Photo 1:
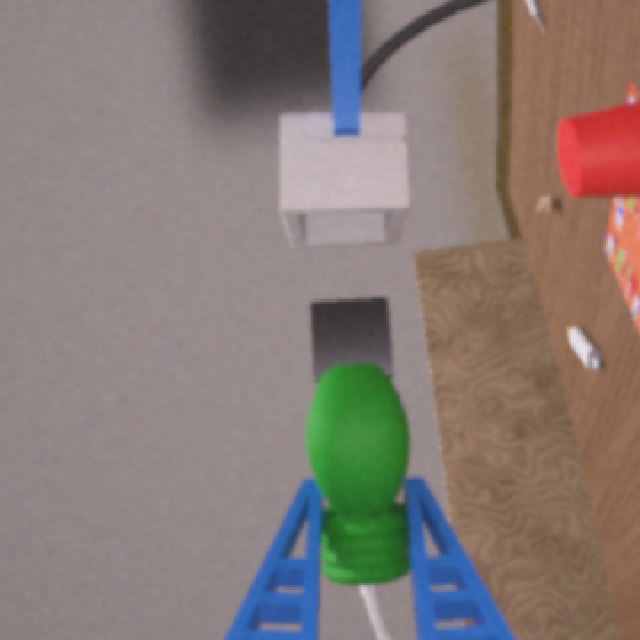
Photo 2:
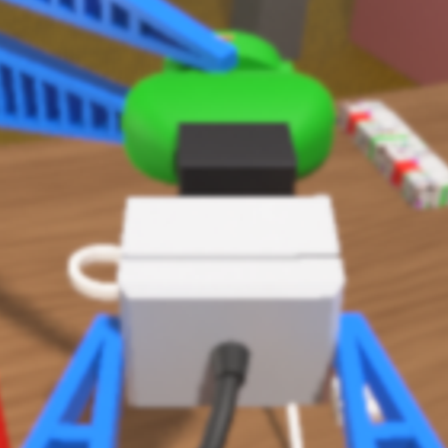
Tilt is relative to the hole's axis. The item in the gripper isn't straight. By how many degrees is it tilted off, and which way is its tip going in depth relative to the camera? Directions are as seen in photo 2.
2°, tip toward the camera
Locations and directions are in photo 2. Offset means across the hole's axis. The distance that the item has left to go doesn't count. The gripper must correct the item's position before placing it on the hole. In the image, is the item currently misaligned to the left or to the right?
To the right
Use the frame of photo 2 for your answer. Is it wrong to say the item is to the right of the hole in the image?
No
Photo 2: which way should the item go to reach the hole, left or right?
left
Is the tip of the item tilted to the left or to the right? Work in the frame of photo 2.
The tip is tilted to the right.
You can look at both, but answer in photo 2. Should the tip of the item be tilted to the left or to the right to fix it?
The tip should be tilted to the left.
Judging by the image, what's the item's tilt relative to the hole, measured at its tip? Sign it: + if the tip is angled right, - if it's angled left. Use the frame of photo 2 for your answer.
2°
